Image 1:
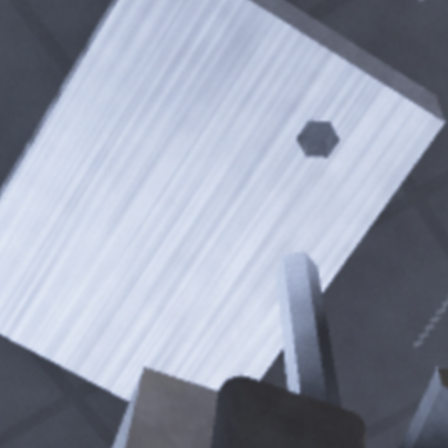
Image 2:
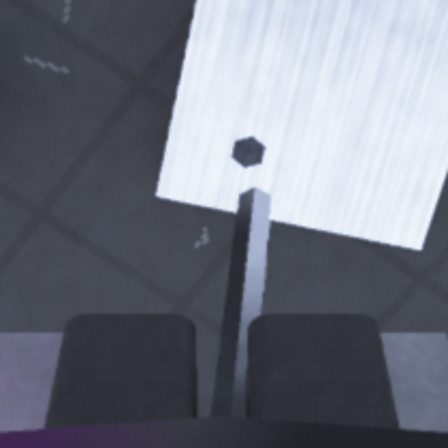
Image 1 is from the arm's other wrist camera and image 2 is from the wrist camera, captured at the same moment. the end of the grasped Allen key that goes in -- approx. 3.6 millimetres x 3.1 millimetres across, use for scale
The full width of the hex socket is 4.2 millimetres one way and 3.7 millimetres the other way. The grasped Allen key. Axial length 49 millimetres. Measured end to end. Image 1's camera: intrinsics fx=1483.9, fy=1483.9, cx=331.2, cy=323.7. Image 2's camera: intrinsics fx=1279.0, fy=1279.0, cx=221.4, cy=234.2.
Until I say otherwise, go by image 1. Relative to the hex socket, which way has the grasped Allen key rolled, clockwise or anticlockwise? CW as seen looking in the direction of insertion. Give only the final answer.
Anticlockwise

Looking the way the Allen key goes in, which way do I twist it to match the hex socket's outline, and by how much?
Clockwise, 12°

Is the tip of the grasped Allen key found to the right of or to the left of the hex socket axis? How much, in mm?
Left, 3 mm

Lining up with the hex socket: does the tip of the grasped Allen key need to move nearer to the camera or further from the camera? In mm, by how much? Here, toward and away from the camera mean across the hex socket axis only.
Nearer, 4 mm
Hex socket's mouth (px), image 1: (318, 139)
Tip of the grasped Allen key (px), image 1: (296, 268)
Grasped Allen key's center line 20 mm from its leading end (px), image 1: (313, 387)
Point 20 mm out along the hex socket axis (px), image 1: (325, 224)
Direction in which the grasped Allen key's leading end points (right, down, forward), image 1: [-0.08, -0.46, 0.89]
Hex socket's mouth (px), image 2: (248, 152)
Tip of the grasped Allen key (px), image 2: (255, 201)
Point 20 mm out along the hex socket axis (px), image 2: (245, 237)
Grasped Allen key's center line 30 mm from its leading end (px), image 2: (235, 385)
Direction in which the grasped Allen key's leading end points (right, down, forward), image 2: [0.07, -0.49, 0.87]
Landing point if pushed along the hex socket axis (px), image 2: (257, 116)
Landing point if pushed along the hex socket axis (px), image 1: (292, 176)

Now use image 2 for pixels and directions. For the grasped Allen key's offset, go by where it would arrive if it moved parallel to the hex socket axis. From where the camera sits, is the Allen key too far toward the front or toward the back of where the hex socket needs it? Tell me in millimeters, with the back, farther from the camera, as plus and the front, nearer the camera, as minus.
-4 mm
